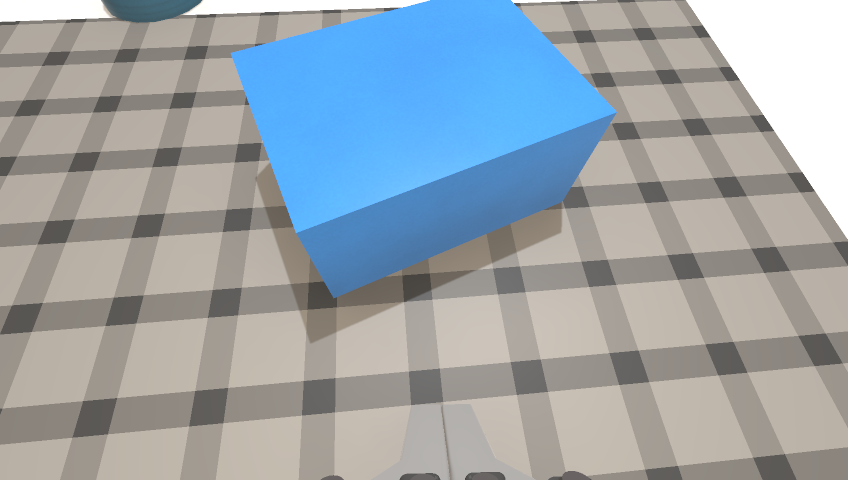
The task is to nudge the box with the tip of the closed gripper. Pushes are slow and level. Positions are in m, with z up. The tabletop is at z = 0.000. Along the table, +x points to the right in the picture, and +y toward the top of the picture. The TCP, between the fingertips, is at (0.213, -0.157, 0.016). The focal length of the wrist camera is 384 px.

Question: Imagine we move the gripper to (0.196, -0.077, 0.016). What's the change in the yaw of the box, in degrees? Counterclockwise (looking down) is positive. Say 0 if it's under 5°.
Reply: -22

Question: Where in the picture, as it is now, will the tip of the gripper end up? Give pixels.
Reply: (387, 180)
